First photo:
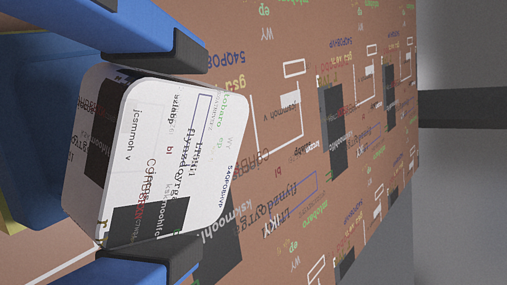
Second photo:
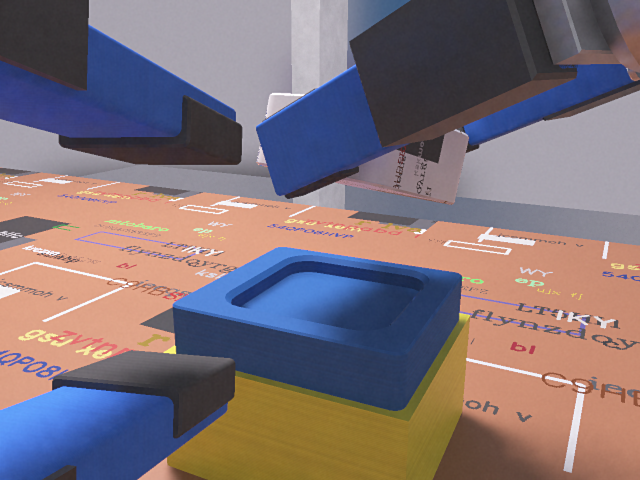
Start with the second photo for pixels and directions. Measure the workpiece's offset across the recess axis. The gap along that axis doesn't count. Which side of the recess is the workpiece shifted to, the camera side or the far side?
The far side, 5.1 mm.
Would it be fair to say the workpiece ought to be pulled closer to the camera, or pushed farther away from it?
pulled
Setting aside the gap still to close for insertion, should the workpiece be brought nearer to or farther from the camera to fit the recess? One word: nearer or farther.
nearer
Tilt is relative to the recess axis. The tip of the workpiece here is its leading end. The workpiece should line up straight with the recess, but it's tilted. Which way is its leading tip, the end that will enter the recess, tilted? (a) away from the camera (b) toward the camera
b
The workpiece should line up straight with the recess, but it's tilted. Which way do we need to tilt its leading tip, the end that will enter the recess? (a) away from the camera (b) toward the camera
a
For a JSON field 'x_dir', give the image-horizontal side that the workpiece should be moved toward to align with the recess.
left
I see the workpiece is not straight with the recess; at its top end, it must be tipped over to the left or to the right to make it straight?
It must be tipped to the left.
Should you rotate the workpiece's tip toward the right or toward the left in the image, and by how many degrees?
Toward the right, 10.9°
